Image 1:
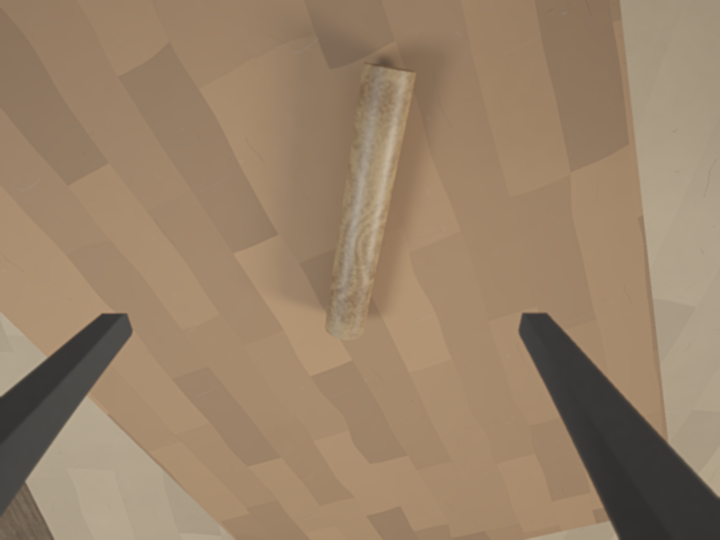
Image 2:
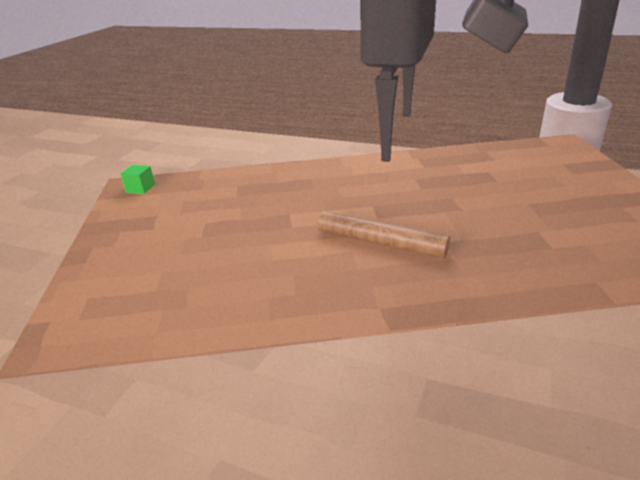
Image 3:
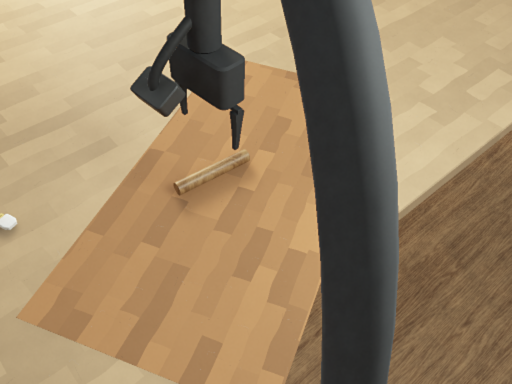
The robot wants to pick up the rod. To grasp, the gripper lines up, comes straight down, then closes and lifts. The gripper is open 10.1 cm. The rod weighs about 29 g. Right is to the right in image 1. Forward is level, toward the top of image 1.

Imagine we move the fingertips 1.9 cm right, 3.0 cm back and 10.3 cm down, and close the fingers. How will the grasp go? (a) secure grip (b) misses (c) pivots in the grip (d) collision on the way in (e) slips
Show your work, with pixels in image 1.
Open fingertips: [280, 250] and [478, 250]
Their height above the table: 0.7 cm
Way in: clear.
The fingers overlap it by 1.5 cm from their tips.
Width at the pads: 2.1 cm
Once gripped, the pads press on it head-on.
Weight: about 29 g
Center of mass: [363, 218], 1.9 cm horizontally from the middle of where it's gripped
The pads can hold that.
Answer: a
